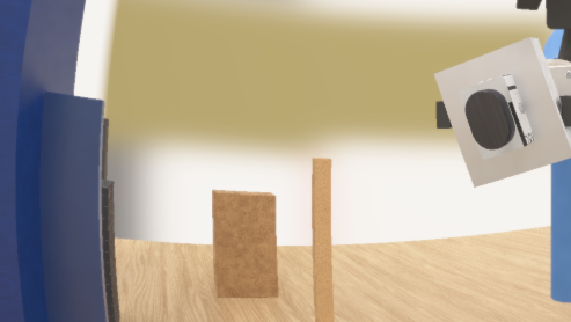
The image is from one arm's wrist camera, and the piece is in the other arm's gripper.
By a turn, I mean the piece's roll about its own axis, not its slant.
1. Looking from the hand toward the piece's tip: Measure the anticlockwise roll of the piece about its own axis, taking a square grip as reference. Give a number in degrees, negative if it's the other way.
-18
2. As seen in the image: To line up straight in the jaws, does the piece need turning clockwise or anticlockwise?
clockwise
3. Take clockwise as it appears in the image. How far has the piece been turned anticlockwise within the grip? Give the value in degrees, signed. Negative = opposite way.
18
